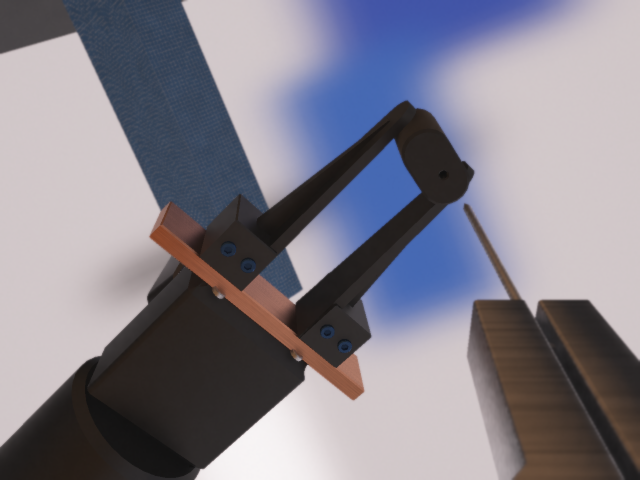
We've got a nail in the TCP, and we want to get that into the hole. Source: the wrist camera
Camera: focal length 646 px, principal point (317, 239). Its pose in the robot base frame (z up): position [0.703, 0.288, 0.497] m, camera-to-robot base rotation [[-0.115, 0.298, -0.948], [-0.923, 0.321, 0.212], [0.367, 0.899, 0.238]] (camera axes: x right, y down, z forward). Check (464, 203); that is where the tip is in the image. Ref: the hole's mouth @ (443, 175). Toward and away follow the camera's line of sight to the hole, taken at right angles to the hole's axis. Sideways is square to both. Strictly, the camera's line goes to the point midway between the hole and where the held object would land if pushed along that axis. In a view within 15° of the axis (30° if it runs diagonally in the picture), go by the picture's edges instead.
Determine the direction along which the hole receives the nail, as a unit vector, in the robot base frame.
[-0.98, 0.05, -0.17]
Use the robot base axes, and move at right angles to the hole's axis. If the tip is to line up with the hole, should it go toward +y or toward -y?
+y
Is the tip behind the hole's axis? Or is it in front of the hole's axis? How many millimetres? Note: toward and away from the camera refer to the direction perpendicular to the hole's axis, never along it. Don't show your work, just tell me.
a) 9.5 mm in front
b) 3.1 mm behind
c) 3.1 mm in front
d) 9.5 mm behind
c
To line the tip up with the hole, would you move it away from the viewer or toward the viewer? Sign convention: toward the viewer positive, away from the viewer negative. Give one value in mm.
-3.1
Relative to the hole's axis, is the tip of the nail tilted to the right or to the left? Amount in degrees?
0°
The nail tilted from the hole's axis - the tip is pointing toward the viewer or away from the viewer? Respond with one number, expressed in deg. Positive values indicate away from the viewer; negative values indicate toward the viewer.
0
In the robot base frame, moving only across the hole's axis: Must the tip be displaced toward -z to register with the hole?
no
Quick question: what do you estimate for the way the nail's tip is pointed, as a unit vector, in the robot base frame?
[-0.98, 0.05, -0.17]
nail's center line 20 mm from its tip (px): (483, 239)
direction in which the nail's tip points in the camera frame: [0.00, -0.43, 0.90]
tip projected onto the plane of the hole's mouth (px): (443, 163)
